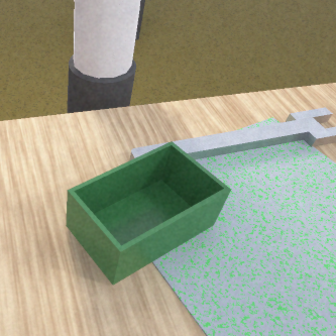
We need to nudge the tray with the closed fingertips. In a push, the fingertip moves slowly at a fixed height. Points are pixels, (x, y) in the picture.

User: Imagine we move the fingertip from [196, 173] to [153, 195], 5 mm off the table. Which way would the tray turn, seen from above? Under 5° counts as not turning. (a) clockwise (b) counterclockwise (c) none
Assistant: b
